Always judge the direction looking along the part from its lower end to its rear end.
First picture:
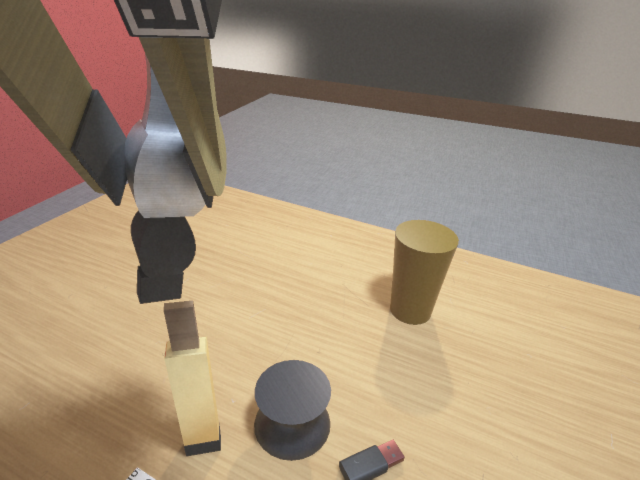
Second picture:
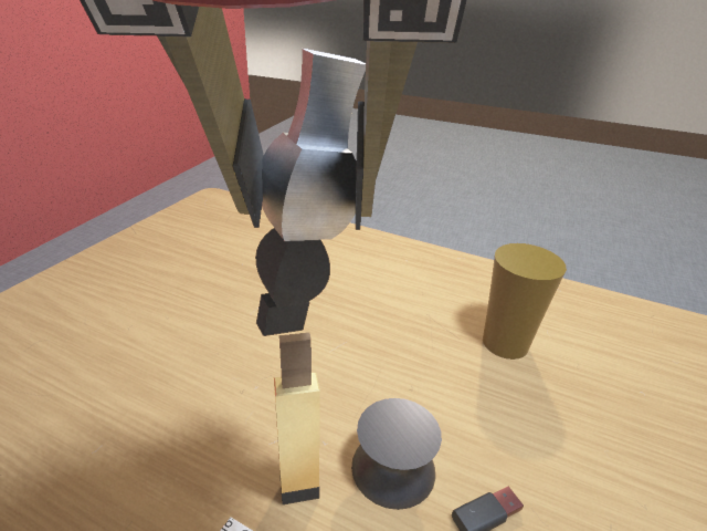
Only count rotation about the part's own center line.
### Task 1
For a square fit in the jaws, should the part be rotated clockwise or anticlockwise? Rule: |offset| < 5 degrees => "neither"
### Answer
Anticlockwise
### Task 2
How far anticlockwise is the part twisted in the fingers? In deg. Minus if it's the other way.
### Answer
-30.3
